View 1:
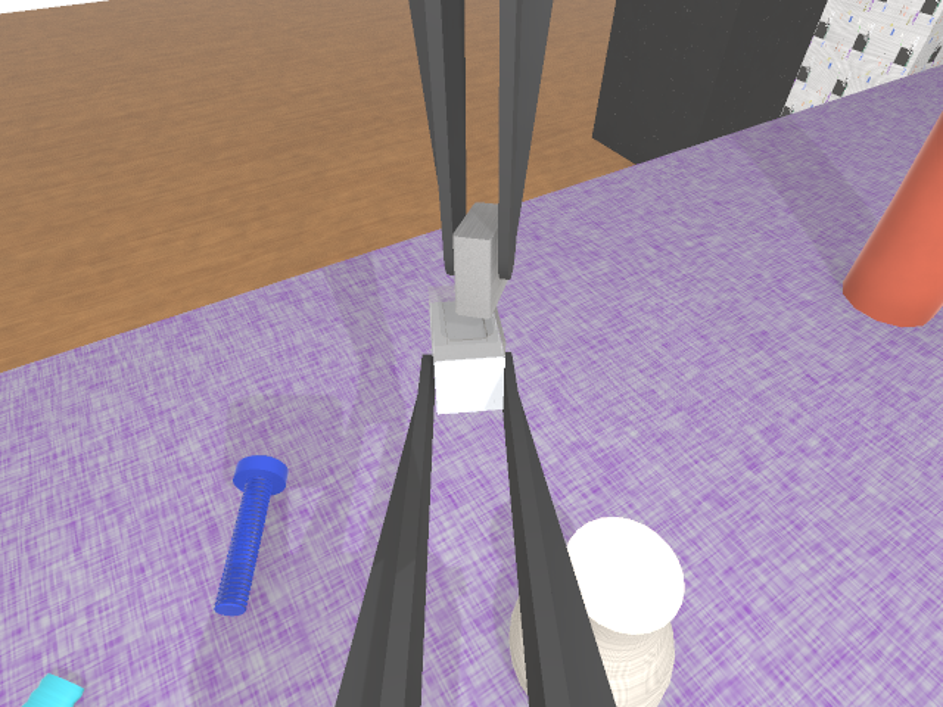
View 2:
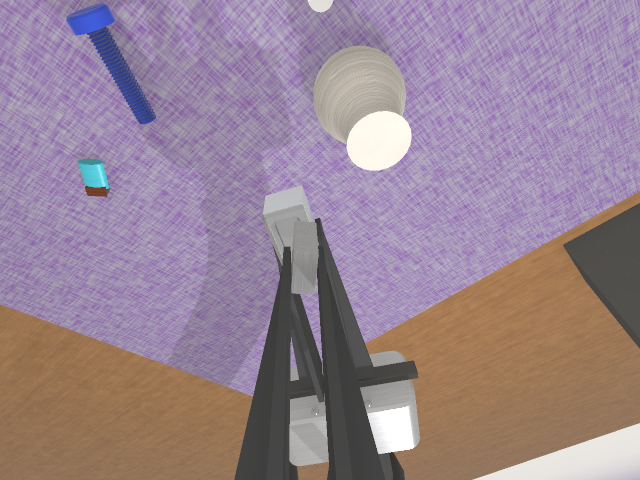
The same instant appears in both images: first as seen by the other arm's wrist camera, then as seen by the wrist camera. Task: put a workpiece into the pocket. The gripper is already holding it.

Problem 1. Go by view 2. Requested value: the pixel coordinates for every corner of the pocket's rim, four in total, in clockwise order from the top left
[273, 225], [296, 218], [311, 258], [289, 263]
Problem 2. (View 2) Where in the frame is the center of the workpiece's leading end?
[303, 242]
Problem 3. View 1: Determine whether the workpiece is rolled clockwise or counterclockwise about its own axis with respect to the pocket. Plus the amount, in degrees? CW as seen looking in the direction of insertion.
Clockwise, 22°
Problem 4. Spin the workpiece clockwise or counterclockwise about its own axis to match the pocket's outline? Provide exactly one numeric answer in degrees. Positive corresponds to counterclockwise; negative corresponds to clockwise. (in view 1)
22
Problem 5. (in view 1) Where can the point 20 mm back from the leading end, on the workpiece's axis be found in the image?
[482, 228]
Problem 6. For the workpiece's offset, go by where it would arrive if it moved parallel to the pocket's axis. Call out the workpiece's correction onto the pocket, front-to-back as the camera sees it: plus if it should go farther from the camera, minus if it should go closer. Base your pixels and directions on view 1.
-1.7 mm
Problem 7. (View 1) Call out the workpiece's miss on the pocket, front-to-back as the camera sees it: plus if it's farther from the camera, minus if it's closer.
+1.7 mm
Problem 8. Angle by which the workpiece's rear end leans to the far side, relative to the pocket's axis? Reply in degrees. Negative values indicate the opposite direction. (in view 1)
-1
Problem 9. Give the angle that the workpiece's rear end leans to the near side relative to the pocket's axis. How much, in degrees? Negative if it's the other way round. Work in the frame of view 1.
1
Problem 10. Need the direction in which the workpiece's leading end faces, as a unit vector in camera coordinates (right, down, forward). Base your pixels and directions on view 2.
[-0.05, -0.56, 0.83]
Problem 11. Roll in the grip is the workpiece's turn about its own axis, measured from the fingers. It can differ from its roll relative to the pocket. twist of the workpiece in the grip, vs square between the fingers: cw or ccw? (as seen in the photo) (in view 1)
cw
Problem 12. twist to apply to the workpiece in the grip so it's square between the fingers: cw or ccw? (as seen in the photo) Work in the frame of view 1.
ccw
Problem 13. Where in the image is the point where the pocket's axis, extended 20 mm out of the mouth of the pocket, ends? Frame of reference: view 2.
[292, 269]
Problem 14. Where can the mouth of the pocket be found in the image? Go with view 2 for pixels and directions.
[293, 242]
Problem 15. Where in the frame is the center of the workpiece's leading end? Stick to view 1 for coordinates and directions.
[482, 296]
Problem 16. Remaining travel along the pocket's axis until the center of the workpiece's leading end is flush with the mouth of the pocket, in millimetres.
4.0 mm
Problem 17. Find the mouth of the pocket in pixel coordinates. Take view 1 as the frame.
[464, 312]
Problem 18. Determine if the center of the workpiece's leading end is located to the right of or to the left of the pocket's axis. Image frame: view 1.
Right
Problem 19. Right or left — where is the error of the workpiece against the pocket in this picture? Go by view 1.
Right
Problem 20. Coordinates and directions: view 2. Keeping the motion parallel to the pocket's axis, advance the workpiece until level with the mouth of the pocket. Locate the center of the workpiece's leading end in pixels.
[303, 237]
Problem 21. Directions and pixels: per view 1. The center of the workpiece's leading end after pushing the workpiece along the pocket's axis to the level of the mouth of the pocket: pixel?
[482, 308]
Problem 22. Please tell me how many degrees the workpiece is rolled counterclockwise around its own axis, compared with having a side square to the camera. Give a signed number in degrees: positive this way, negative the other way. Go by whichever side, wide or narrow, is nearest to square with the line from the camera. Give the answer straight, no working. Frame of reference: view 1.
-15
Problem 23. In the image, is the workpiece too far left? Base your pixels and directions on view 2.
No
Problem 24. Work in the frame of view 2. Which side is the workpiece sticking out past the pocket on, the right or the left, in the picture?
right
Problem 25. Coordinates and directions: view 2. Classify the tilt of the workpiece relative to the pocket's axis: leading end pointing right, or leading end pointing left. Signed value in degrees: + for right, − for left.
0
